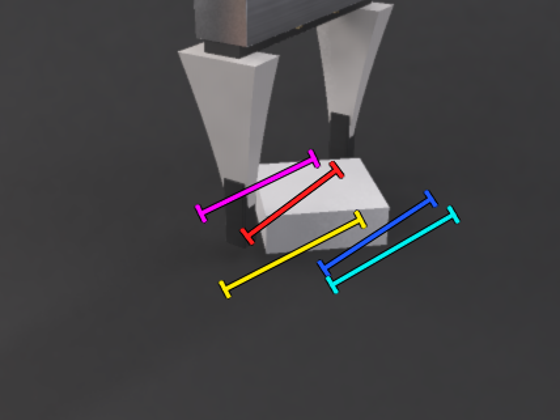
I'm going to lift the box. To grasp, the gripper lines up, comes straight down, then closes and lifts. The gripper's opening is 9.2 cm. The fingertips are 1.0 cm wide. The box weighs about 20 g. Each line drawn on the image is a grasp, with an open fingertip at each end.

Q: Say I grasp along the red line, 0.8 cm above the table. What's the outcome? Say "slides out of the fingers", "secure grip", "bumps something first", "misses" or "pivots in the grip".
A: slides out of the fingers
